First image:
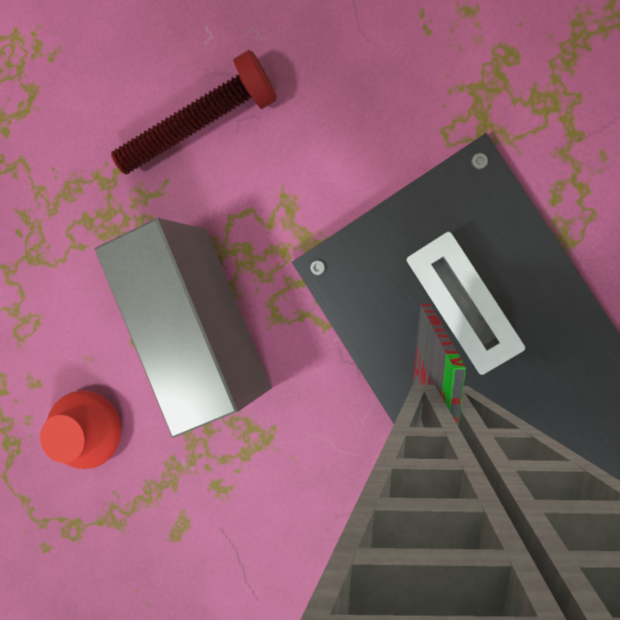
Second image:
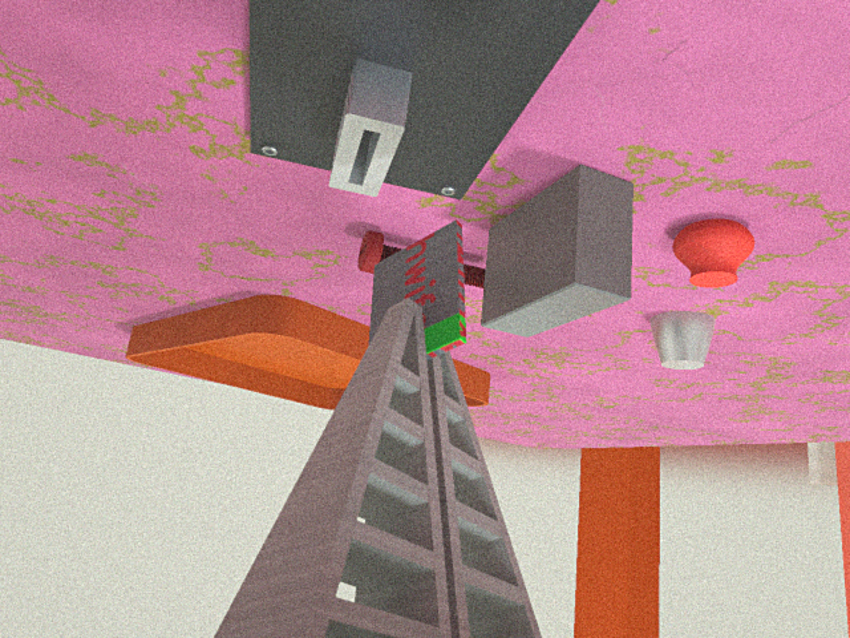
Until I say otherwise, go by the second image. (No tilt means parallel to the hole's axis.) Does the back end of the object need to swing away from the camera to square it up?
Yes
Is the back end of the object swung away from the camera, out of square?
No
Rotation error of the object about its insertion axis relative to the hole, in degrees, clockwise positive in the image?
+35.8
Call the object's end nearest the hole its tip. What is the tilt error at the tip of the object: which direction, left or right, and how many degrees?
Left, 3.1°
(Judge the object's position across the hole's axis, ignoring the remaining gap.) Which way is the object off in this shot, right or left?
It's off to the right.
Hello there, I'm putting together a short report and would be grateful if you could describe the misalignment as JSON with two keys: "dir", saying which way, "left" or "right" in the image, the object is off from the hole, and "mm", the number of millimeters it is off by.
{"dir": "right", "mm": 15.0}
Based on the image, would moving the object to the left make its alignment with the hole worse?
No
